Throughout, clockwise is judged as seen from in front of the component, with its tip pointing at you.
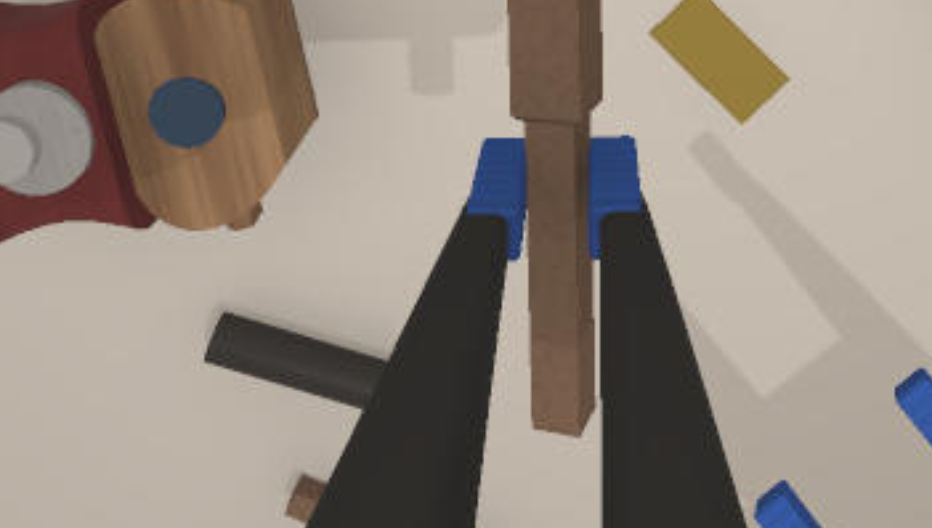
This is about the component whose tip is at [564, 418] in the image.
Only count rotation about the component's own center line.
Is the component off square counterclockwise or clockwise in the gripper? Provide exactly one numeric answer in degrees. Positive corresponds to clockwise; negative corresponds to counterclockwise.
-18

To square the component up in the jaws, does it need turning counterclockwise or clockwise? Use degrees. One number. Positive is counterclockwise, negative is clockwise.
-18
